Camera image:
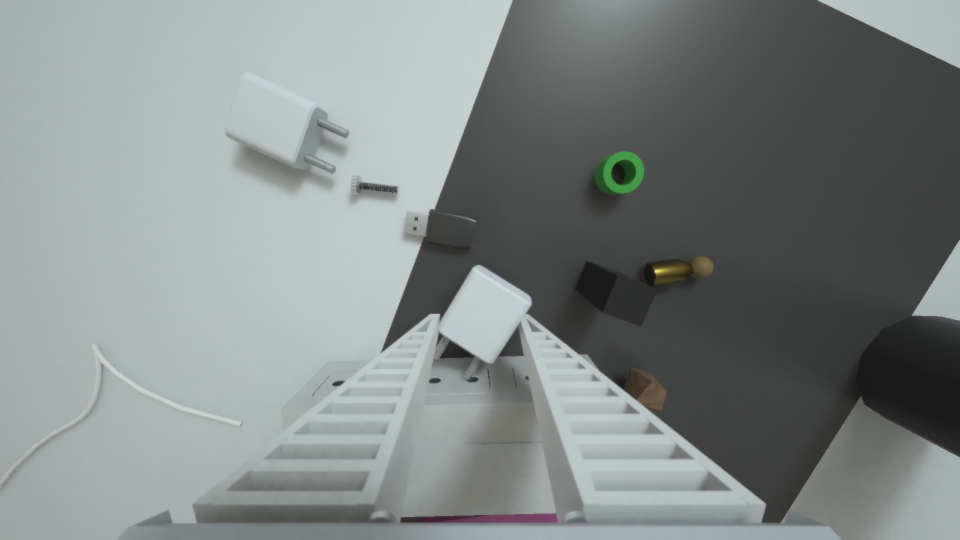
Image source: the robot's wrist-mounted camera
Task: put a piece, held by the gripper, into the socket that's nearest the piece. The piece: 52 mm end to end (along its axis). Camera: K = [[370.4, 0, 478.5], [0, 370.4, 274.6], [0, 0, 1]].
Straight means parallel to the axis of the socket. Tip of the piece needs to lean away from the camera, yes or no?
No
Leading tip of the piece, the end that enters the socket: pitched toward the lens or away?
Away
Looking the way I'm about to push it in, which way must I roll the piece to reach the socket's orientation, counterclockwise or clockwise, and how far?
Counterclockwise, 8.1°.
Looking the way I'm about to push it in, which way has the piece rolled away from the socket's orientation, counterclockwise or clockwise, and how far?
Clockwise, 8.1°.
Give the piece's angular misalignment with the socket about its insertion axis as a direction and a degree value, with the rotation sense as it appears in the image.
clockwise 8.1 deg
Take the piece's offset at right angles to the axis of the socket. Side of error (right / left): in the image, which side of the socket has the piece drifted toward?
Left
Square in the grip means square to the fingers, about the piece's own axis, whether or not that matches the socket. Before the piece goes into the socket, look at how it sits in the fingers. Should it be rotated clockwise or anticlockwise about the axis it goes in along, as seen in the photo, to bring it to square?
It should be rotated anticlockwise.
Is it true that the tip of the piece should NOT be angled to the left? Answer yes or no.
yes
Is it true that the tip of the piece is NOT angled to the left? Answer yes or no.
no
